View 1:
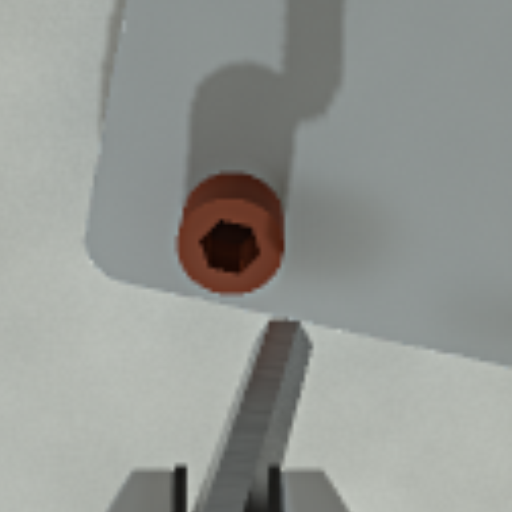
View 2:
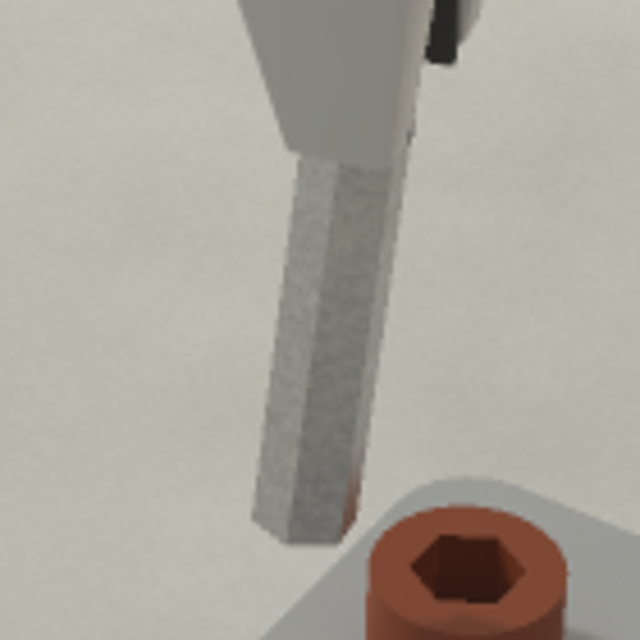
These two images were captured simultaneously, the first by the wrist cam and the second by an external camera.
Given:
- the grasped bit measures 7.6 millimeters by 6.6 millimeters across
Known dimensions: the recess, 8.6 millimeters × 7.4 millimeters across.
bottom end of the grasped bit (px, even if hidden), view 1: [284, 340]
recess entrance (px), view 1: [230, 247]
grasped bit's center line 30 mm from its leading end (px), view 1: [242, 476]
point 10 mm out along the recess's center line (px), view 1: [226, 282]
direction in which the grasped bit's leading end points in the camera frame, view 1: [0.20, -0.35, 0.91]
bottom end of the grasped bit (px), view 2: [303, 525]
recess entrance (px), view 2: [468, 569]
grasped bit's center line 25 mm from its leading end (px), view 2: [345, 216]
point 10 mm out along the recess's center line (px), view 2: [474, 461]
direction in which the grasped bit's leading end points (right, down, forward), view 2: [-0.12, 0.88, 0.47]
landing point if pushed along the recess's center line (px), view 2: [301, 598]
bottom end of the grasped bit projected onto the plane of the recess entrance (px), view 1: [284, 314]

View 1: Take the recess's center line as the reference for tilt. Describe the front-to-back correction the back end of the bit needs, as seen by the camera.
Leaning away from the camera

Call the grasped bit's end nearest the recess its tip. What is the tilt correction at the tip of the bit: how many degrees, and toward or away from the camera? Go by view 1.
2° toward the camera

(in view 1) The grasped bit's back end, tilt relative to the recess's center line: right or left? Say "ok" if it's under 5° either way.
left

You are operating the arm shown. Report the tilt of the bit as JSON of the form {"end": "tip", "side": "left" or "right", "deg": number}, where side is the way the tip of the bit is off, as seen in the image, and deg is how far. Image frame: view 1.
{"end": "tip", "side": "right", "deg": 9}

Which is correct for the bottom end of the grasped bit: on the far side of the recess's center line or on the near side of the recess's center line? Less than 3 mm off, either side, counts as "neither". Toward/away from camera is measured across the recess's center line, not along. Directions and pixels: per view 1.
far side

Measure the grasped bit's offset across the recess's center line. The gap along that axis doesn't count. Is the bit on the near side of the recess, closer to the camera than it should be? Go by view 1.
No

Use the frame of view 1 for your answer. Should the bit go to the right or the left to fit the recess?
It should go to the left.

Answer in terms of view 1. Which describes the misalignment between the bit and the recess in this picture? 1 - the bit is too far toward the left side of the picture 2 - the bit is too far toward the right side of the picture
2

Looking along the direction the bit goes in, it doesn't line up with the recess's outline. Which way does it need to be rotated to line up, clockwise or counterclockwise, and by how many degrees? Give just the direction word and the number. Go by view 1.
clockwise 13

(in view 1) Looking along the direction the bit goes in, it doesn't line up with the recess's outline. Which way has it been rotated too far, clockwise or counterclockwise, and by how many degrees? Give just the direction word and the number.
counterclockwise 13

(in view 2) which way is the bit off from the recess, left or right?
left

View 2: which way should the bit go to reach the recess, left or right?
right
